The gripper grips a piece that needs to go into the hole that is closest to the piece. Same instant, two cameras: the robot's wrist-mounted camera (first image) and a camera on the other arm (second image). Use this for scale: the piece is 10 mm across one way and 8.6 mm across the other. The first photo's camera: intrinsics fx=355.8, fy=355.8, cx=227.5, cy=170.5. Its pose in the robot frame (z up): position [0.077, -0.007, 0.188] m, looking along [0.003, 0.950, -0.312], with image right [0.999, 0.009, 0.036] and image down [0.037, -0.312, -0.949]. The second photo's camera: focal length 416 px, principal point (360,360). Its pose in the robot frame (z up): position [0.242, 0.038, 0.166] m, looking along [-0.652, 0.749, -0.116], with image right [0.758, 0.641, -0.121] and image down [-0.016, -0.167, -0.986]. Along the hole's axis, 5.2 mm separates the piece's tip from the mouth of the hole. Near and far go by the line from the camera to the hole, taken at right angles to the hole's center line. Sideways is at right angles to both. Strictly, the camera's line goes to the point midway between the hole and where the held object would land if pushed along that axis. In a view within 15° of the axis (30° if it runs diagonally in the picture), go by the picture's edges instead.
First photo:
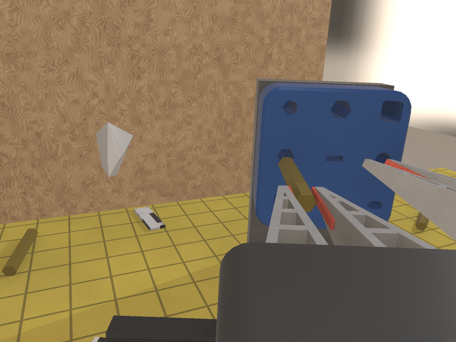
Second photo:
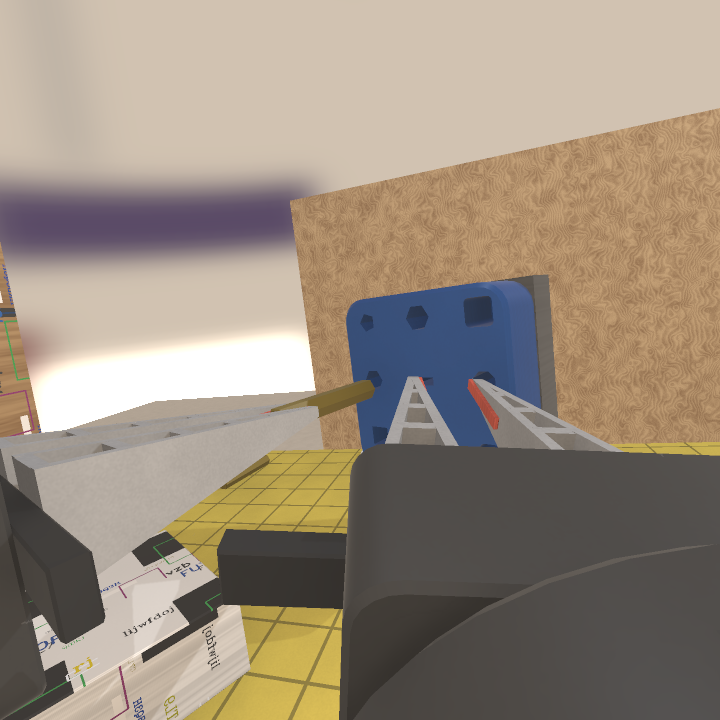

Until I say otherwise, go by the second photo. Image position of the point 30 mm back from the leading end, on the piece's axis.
(324,403)
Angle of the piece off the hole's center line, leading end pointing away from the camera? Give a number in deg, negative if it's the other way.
0.0
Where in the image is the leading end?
(367,388)
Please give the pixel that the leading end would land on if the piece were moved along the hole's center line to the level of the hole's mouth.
(374,386)
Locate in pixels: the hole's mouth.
(374,380)
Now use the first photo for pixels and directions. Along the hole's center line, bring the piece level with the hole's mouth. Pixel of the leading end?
(285,161)
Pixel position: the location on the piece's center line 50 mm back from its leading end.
(302,196)
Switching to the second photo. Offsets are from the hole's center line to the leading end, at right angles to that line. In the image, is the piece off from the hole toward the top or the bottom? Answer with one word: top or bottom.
bottom
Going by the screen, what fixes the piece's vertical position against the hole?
Bring it higher
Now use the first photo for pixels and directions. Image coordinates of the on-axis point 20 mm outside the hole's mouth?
(291,166)
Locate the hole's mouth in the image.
(285,156)
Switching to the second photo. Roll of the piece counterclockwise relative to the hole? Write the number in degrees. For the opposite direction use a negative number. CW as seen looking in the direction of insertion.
0.0
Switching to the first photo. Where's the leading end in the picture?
(286,164)
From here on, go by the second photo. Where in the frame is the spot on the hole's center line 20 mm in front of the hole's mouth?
(347,389)
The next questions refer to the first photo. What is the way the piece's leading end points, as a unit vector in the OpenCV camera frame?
[0.01, -0.31, 0.95]
